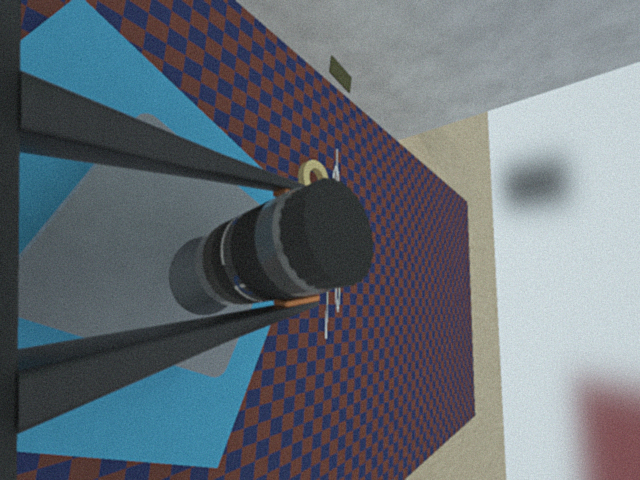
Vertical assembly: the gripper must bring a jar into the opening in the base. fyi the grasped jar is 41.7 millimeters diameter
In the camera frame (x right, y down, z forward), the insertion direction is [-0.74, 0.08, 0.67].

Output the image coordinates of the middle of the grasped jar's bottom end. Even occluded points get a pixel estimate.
[232, 264]
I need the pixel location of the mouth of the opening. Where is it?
[208, 275]
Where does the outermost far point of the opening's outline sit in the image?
[241, 273]
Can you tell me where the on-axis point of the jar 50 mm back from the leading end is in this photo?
[299, 243]
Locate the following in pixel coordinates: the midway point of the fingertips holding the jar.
[312, 247]
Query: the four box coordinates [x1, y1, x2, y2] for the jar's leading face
[197, 229, 261, 302]
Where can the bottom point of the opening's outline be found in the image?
[208, 314]
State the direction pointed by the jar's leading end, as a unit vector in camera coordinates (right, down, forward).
[-0.72, 0.22, 0.66]
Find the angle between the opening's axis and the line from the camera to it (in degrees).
29 degrees
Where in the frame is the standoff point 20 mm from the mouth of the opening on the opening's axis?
[228, 275]
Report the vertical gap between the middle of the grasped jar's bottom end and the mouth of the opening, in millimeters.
22.3 mm
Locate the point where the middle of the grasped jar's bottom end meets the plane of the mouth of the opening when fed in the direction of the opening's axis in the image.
[210, 265]
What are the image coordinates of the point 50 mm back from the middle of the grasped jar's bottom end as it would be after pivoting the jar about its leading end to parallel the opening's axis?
[301, 261]
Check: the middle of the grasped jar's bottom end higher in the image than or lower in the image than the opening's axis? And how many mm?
higher, 5.1 mm
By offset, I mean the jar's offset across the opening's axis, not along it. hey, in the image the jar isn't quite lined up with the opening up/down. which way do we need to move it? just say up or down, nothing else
down
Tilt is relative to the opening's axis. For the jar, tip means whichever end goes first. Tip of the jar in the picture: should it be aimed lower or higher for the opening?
higher
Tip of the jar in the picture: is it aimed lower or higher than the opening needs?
lower
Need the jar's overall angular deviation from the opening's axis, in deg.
8 degrees
